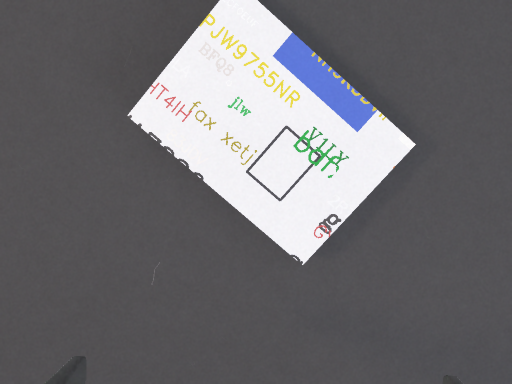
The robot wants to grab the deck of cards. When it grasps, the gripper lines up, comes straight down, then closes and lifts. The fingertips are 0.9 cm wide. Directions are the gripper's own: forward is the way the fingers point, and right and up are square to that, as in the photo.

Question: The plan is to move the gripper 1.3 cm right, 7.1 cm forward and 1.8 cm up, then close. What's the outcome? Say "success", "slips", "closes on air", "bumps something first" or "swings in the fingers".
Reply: slips

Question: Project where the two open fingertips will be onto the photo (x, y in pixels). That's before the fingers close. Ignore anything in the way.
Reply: (184, 234) and (415, 245)
